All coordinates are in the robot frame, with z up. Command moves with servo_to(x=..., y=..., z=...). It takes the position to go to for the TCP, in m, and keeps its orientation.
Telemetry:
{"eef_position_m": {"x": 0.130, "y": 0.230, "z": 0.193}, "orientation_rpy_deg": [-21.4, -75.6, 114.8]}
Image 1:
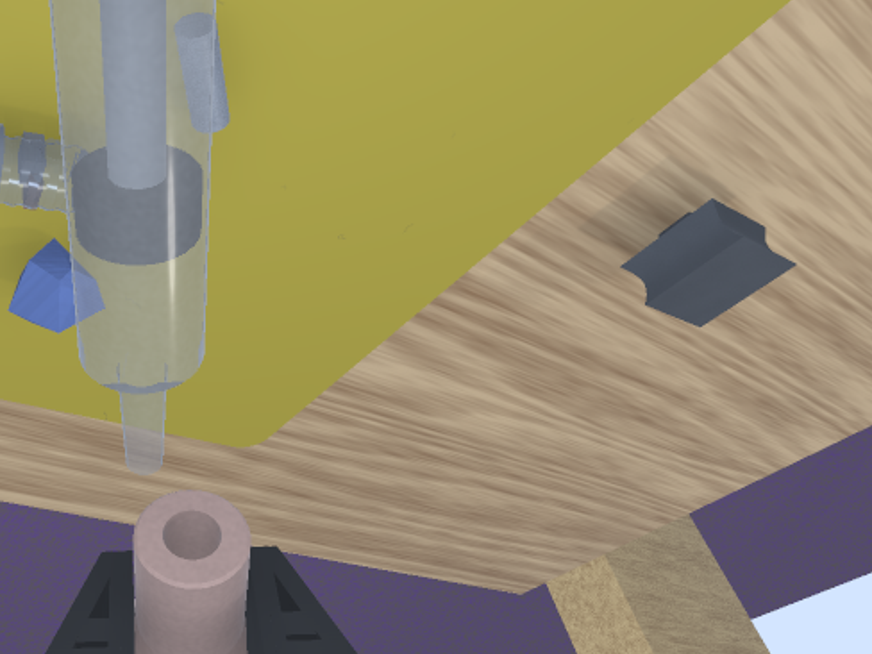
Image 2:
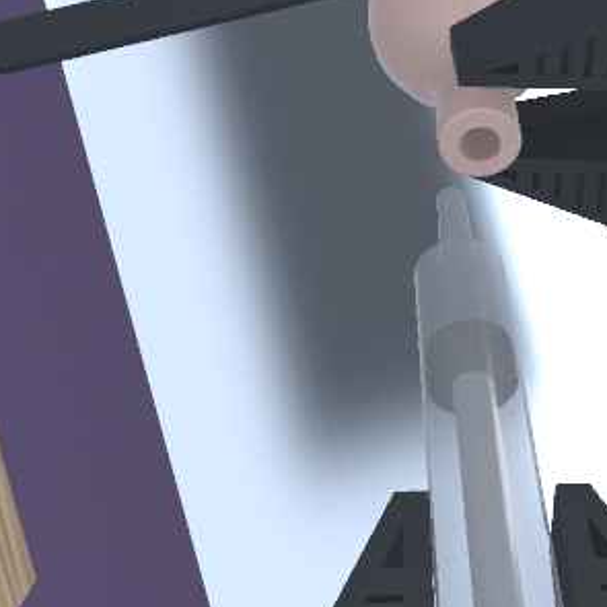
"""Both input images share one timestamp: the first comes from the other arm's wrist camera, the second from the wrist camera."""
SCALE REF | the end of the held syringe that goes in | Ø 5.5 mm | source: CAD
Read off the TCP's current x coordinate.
0.130 m
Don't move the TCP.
servo_to(x=0.130, y=0.230, z=0.193)
